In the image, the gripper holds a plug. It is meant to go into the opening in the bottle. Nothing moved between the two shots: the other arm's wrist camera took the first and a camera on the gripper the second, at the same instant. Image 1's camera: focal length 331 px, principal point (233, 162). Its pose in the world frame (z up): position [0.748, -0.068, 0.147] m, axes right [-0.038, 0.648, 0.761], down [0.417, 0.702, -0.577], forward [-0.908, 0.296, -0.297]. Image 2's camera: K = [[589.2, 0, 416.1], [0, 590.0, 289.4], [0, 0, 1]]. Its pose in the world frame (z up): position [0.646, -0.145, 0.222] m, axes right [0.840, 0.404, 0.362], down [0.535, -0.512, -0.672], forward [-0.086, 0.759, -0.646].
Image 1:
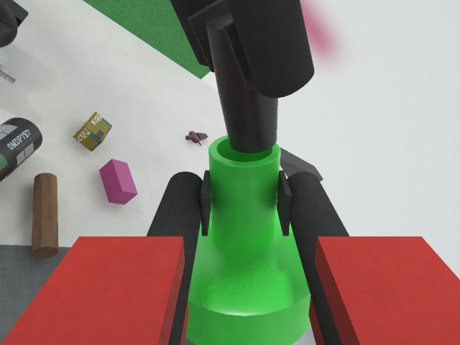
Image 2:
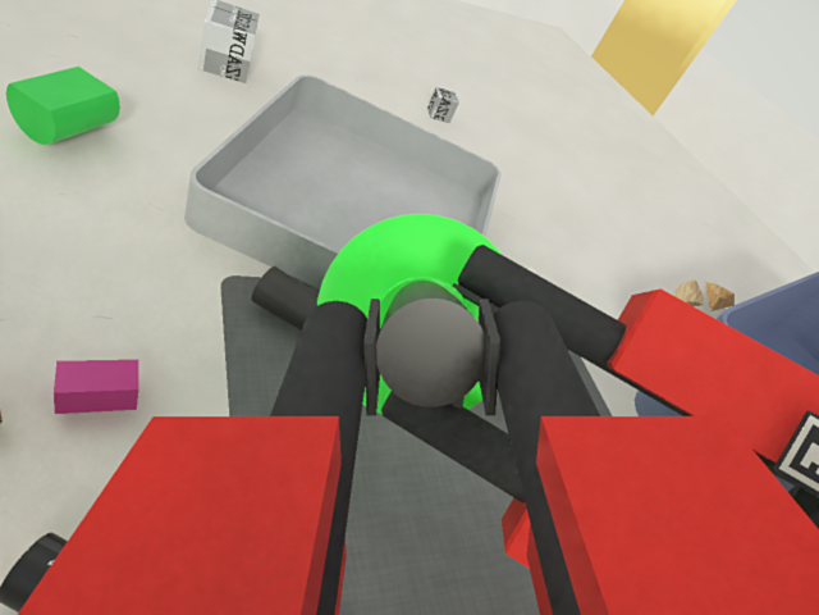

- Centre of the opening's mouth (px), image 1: (244, 148)
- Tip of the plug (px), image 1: (252, 139)
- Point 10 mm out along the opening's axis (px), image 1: (244, 121)
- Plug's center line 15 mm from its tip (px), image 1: (249, 101)
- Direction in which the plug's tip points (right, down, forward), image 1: [0.11, 0.81, 0.57]
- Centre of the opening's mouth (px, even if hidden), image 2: (422, 326)
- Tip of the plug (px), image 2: (423, 313)
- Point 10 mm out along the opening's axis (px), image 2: (423, 329)
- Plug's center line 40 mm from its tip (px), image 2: (431, 352)
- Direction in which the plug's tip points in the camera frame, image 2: [-0.03, -0.14, 0.99]
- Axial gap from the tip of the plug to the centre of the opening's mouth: 2.4 mm
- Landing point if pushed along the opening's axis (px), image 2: (422, 313)
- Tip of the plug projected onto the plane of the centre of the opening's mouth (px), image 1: (252, 145)
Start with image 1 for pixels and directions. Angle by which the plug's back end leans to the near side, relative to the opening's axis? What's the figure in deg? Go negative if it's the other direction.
5
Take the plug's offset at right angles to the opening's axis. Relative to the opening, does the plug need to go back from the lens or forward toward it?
Forward toward the lens, 1.8 mm.
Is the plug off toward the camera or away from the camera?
away from the camera
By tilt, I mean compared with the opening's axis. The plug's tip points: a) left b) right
b
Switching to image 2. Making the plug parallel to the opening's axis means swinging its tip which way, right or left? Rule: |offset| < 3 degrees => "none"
none
